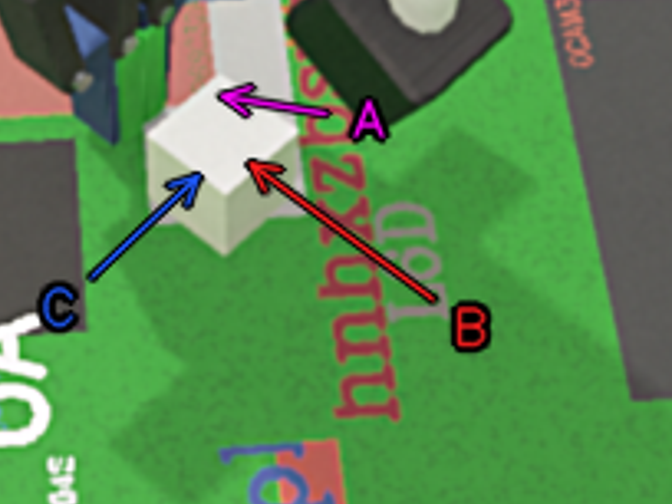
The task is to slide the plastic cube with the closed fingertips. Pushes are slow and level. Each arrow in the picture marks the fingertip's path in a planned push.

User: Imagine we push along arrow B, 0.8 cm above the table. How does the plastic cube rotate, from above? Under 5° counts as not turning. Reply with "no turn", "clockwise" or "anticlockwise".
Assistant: anticlockwise

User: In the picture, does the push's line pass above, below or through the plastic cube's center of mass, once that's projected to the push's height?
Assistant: Above it

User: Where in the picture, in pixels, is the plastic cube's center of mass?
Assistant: [222, 165]

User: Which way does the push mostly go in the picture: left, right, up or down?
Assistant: left

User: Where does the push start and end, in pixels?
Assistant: From [433, 299] to [251, 164]
